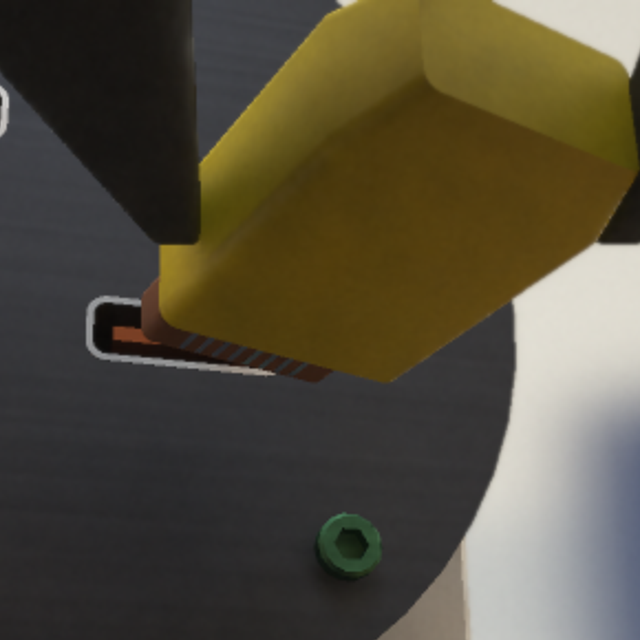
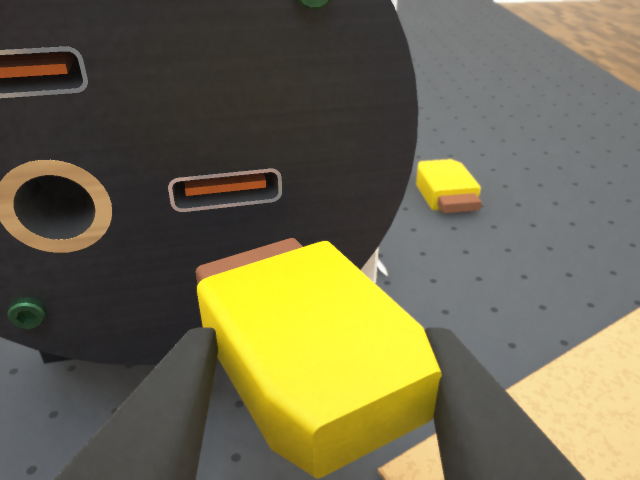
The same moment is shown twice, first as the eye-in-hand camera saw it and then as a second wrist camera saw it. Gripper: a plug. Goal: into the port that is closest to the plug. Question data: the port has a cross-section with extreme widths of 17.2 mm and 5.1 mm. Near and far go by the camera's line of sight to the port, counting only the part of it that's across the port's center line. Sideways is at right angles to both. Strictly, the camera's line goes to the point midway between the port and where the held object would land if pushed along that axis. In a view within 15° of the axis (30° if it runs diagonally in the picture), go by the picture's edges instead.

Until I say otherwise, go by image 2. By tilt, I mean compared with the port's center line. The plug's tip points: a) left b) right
a

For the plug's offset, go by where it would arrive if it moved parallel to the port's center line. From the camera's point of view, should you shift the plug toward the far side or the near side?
The near side

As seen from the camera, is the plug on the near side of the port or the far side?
far

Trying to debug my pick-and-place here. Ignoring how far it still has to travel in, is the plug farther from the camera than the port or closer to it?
Farther

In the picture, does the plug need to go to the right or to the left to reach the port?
It needs to go to the left.
